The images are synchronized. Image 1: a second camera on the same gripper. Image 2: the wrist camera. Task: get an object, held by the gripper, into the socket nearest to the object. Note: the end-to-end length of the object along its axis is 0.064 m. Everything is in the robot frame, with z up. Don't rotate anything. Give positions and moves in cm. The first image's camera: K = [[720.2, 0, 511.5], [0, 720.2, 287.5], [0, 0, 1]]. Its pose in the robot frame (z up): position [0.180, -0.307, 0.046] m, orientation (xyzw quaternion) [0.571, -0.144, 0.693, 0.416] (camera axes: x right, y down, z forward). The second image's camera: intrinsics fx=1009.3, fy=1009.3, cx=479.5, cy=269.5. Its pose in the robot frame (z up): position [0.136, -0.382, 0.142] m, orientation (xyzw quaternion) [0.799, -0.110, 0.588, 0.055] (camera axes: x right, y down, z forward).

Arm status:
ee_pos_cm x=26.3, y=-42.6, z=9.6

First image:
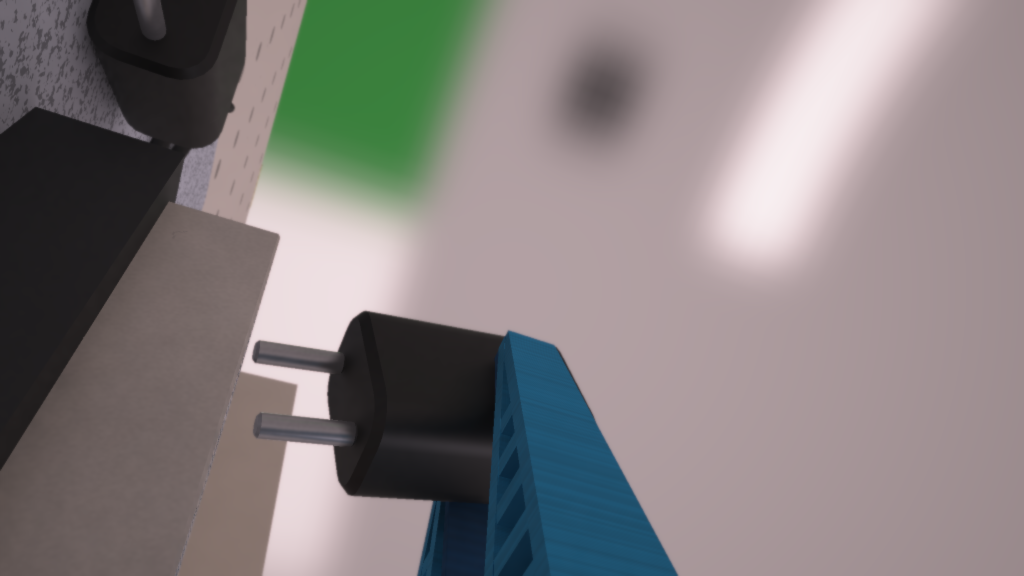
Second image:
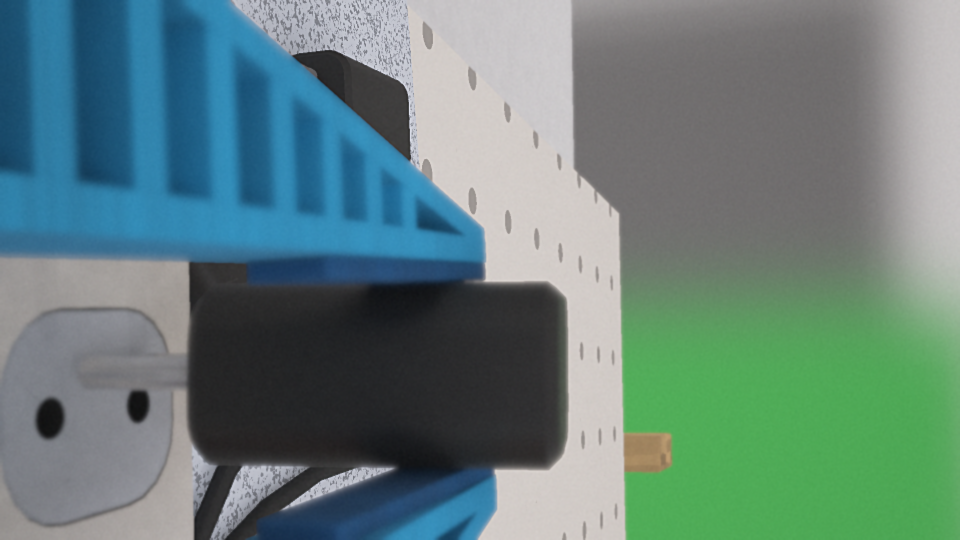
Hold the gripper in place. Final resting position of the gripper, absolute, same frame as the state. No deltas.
x=26.3, y=-42.6, z=9.6
